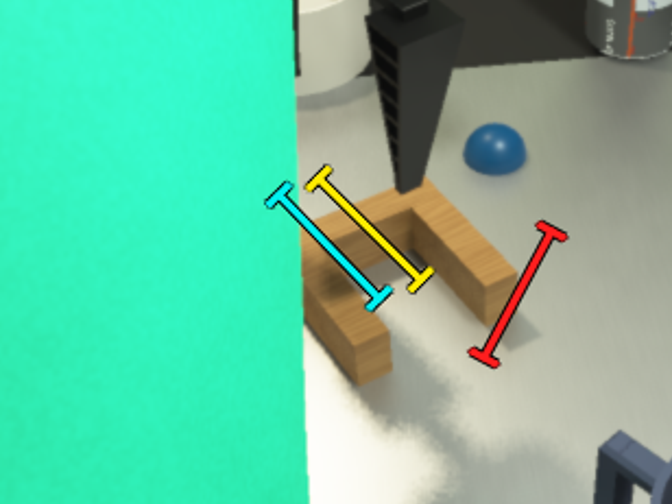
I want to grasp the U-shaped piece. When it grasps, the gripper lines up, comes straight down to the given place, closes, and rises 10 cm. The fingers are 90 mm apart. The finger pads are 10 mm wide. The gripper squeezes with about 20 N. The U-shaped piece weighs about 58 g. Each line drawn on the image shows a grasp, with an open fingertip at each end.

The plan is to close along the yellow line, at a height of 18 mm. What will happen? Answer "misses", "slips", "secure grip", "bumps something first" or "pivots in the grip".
secure grip
